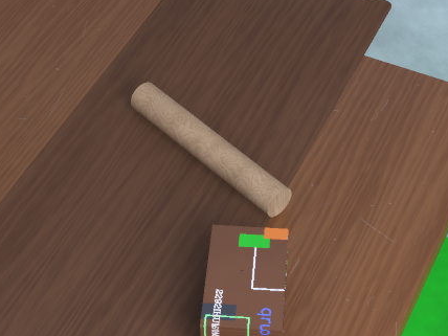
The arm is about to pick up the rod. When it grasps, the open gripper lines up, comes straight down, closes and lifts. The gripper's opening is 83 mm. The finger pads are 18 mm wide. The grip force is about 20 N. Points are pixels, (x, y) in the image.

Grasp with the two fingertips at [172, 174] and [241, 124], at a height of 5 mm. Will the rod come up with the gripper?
Yes.
